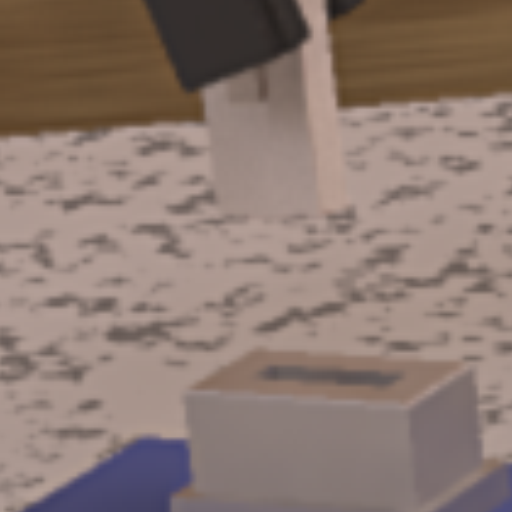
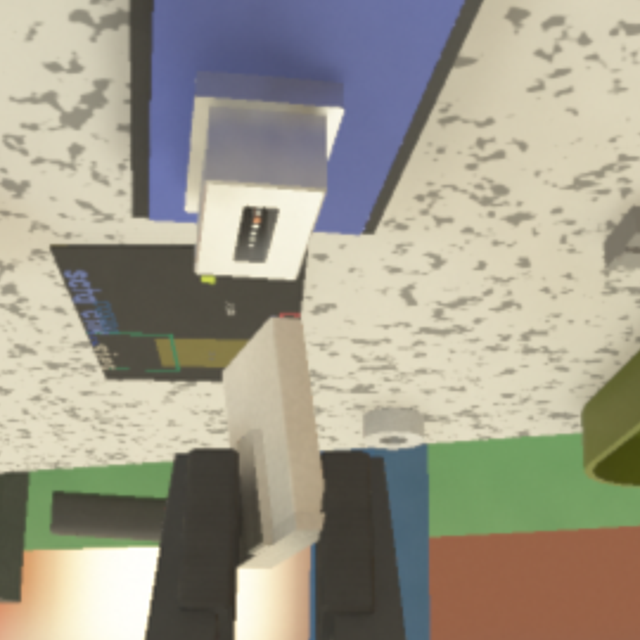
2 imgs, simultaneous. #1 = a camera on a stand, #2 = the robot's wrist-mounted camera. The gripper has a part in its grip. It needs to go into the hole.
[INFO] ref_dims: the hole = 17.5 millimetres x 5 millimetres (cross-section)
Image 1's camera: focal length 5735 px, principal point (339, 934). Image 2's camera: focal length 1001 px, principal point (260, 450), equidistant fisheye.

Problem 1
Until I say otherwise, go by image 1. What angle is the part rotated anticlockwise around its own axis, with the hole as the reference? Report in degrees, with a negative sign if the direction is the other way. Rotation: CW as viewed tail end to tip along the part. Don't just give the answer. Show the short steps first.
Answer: Across its tip, its midline runs from (268, 216) to (297, 209)
Matched to the hole, that would run from (272, 216) to (293, 209)
So it's rolled about 17° clockwise
=> -17

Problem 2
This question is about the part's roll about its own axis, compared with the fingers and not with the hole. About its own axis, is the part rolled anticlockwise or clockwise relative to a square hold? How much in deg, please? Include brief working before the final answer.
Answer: Across its tip, its midline runs from (268, 216) to (297, 209)
Square in the fingers, that would run from (274, 216) to (291, 209)
So it's rolled about 24° clockwise
=> 24° clockwise

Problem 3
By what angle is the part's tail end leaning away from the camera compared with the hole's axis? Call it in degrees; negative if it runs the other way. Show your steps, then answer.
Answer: Tip at (282, 212)
10 mm back along its center line: (271, 122)
If it were straight, that would be at (273, 124)
The difference has a component of 3.3 px further from the camera
At about 2.26 px/mm, that's 3.3 / 2.26 = 1.5 mm
Its tail end leans asin(1.5 / 10) = 9° that way, so its tip points nearer to the camera
=> 9

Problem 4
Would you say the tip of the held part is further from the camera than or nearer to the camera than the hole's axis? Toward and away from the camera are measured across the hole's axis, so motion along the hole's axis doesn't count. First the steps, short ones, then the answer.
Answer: Image 1: tip at (282, 212), hole at (328, 375)
Image 2: tip at (260, 346), hole at (255, 236)
Let g be the gap along the axis, d the offset away from image 1's camera, and s the offset to the right in image 1
s ≈ -3.1 mm
In image 1 it looks 18.2 mm out along the axis: 0.96 g + 0.29 d = 18.2
In image 2 it looks 1.1 mm across the axis (right is positive): 0.9 d + 0.43 s = 1.1
Solving: g = 18.1 mm, d = 2.7 mm
=> Further

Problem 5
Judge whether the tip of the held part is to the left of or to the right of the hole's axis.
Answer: Left
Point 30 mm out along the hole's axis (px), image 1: (300, 111)
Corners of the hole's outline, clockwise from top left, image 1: (248, 378), (270, 364), (408, 373), (386, 387)
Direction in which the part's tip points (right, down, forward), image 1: [0.12, 0.96, 0.24]
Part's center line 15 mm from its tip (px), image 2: (272, 454)
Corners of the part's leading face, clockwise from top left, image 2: (270, 315), (303, 318), (251, 373), (221, 371)
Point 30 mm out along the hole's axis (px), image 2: (249, 441)
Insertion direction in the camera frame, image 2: [0.02, -0.97, 0.26]
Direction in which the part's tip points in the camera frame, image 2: [-0.10, -0.94, 0.33]
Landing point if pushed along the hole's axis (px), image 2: (263, 223)
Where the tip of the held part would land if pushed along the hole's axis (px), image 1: (299, 371)

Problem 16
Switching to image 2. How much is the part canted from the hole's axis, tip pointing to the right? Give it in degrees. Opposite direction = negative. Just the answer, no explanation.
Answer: -7
